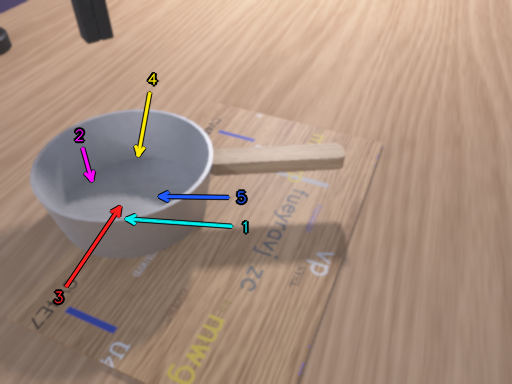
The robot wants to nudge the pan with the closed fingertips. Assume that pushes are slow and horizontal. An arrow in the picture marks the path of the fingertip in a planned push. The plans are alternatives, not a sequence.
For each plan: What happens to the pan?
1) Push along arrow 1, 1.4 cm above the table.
It slides, and turns clockwise by about 35° (seen from above).
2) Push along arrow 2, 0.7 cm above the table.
It slides, and turns counterclockwise by about 10° (seen from above).
